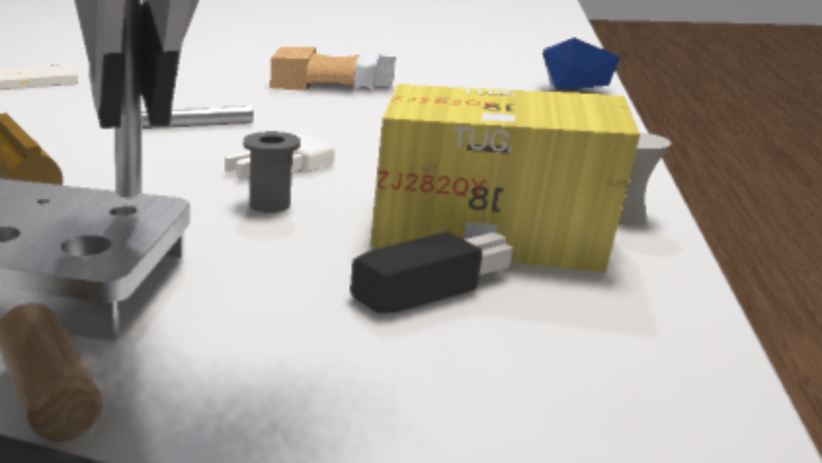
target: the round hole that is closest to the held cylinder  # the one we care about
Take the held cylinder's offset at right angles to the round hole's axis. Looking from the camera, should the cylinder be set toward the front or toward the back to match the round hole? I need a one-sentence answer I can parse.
It should be set toward the back.
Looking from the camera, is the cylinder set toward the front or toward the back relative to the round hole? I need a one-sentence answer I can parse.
It is set toward the front.
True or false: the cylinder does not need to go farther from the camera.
False
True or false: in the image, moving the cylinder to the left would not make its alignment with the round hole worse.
True
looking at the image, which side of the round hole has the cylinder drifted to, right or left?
right
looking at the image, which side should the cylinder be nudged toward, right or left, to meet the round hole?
left
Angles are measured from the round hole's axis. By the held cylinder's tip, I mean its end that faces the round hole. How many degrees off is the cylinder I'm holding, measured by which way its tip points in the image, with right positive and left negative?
-2°
